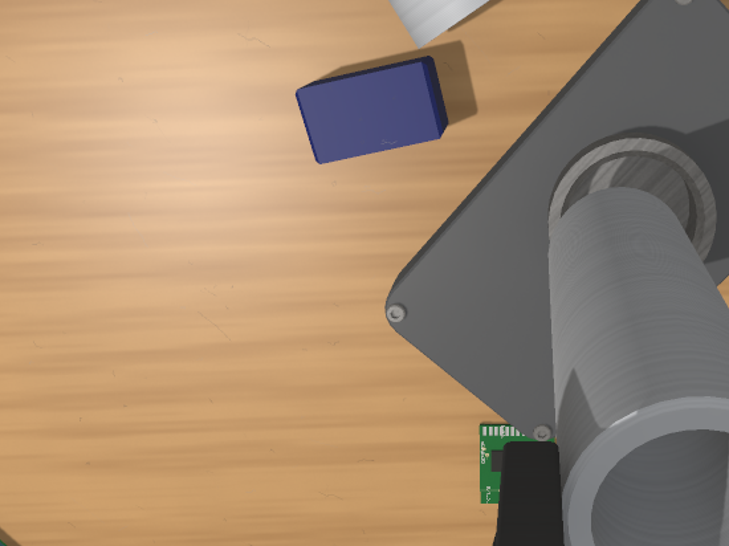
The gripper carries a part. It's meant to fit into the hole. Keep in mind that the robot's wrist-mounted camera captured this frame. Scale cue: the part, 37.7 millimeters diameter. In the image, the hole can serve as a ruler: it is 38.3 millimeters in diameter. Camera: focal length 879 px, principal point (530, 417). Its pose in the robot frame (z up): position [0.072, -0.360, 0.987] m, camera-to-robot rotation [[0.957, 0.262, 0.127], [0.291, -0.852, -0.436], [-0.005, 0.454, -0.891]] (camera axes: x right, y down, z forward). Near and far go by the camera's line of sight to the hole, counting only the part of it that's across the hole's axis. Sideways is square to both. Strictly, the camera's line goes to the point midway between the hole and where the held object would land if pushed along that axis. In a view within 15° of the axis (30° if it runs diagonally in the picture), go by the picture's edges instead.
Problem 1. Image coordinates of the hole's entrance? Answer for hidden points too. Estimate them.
(632, 224)

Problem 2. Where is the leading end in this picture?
(617, 256)

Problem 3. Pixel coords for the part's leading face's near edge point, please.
(595, 191)

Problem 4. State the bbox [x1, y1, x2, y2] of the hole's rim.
[567, 158, 697, 287]

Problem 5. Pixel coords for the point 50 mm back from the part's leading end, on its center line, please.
(636, 322)

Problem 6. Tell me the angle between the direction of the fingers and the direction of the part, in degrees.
4°

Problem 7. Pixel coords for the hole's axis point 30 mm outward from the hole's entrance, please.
(643, 254)

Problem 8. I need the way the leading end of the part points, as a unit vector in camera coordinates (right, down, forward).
[0.01, -0.45, 0.89]

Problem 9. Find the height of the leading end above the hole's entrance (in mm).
20.6 mm

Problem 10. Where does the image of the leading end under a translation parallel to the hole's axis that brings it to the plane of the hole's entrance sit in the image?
(611, 236)

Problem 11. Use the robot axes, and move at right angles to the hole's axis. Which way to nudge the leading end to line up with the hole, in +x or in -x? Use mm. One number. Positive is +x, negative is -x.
4.6

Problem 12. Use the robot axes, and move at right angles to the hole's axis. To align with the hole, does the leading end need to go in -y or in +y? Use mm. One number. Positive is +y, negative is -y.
5.0

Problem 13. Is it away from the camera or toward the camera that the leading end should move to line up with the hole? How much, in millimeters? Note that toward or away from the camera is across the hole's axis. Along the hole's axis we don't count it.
toward, 1.1 mm

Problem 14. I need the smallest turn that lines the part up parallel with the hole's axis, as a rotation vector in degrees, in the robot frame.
[0, 0, 0]

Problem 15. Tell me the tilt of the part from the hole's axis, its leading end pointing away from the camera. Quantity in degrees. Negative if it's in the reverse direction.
0

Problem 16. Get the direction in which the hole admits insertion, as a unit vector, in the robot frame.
[0.00, 0.00, -1.00]

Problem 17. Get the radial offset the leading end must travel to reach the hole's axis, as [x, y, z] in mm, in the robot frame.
[4.6, 5.0, 0.0]
